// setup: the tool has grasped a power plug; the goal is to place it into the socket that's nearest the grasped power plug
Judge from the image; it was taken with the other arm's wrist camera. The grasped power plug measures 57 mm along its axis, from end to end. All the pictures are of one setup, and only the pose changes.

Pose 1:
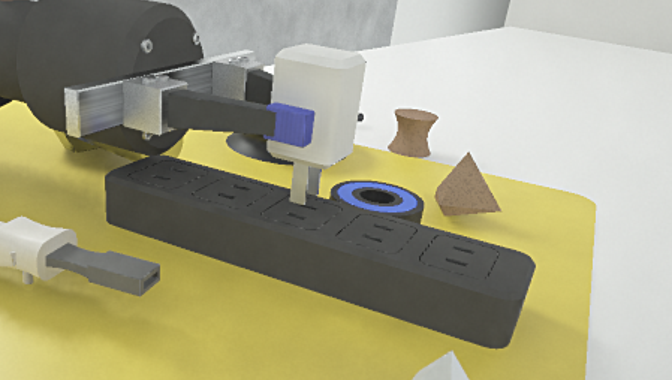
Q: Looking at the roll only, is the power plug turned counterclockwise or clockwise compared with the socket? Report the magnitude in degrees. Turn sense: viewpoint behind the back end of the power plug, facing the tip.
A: 0.0°
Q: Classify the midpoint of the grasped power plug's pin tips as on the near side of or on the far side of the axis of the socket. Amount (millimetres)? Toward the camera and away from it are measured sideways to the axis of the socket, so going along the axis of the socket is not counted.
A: 0.0 mm
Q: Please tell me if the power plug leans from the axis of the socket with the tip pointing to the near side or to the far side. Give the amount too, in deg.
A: 0.0°

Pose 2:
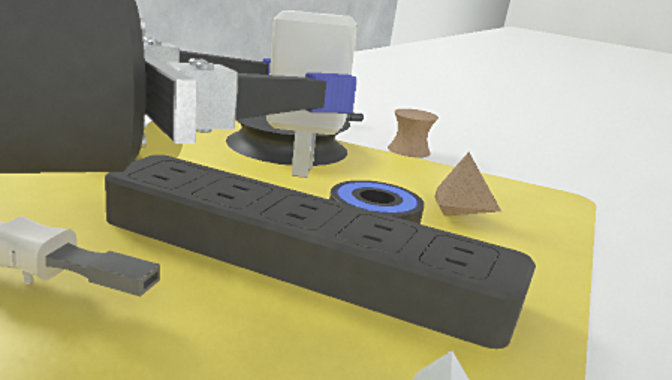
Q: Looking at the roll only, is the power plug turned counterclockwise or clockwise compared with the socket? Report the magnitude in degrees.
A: Counterclockwise, 16.6°
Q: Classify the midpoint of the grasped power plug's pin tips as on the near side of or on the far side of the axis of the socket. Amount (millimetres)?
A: Near side, 5.3 mm
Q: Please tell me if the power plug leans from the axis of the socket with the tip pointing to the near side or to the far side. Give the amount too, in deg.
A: Near side, 4.7°

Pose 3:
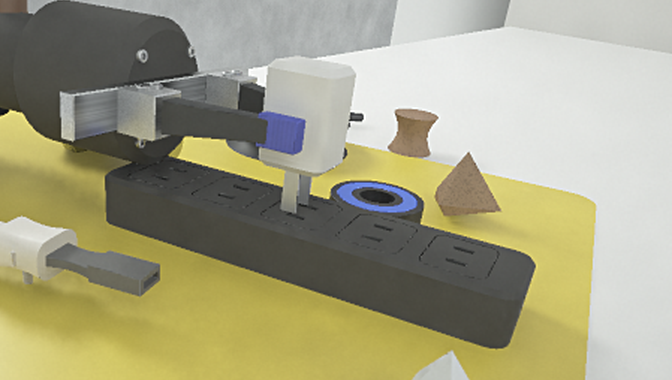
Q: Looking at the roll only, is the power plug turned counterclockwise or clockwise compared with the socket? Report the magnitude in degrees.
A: Counterclockwise, 0.5°
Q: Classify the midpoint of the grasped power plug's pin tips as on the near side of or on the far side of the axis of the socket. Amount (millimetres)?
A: Far side, 1.4 mm
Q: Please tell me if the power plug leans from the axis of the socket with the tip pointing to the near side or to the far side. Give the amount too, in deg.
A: Near side, 2.7°

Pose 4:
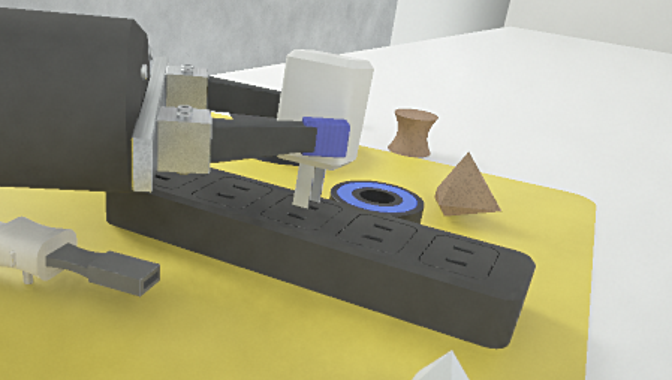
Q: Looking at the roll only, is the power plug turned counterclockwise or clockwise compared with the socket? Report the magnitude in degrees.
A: Counterclockwise, 1.6°
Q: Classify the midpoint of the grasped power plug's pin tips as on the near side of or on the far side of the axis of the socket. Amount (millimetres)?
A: Near side, 2.8 mm
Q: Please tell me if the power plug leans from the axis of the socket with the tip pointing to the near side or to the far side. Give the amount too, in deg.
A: Near side, 6.5°

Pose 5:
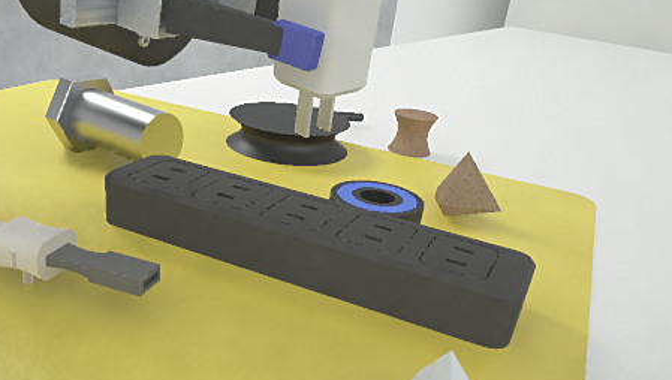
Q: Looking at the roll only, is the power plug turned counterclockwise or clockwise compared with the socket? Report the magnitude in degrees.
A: Clockwise, 17.9°
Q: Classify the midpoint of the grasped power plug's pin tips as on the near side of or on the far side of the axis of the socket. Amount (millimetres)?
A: Far side, 2.4 mm
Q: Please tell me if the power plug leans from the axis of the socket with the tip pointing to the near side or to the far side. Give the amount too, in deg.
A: Far side, 5.0°

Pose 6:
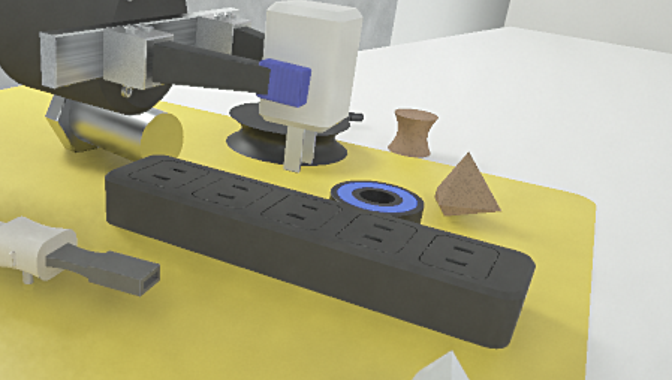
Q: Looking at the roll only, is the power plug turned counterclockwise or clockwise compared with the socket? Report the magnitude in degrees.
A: Counterclockwise, 2.8°
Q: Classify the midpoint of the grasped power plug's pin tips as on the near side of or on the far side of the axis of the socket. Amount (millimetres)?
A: Near side, 8.3 mm
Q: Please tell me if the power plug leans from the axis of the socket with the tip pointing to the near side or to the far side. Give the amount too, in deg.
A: 0.0°

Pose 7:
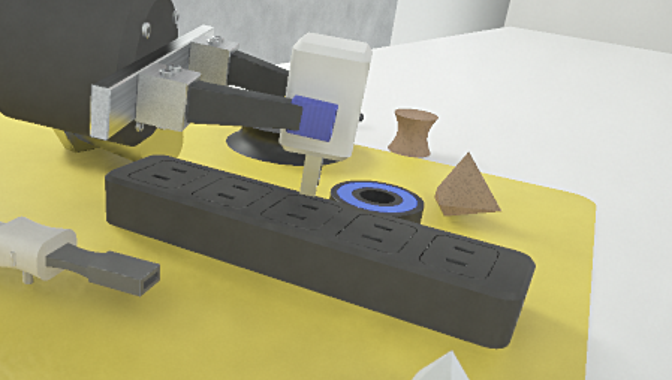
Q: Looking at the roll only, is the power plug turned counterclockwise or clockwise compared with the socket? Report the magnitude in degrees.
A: Counterclockwise, 17.5°
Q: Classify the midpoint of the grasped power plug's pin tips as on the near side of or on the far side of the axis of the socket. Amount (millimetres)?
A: Far side, 1.5 mm
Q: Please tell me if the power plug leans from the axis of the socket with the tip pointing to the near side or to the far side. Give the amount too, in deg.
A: Far side, 1.8°

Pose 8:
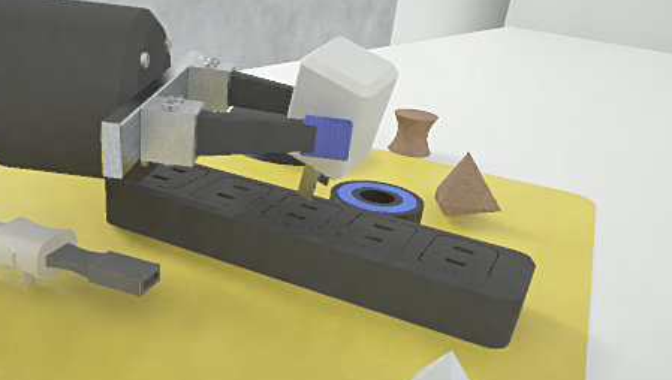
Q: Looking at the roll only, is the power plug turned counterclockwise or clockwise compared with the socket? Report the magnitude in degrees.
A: Clockwise, 4.6°
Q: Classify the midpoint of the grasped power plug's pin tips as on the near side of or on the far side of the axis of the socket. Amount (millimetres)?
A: Near side, 1.1 mm
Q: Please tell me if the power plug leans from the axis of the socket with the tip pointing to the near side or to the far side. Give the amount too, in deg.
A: Far side, 18.7°
